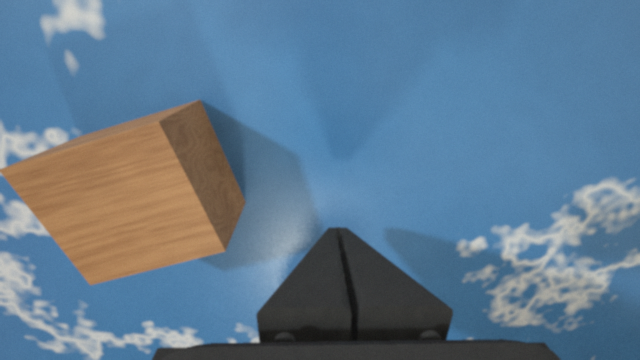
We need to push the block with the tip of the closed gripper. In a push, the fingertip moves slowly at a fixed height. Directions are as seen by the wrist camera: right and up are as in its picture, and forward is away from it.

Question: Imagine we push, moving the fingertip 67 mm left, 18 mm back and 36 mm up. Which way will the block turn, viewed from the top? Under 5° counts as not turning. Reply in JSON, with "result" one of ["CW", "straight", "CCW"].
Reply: {"result": "CCW"}

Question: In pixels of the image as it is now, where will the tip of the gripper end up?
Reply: (164, 148)

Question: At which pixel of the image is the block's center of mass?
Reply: (146, 189)
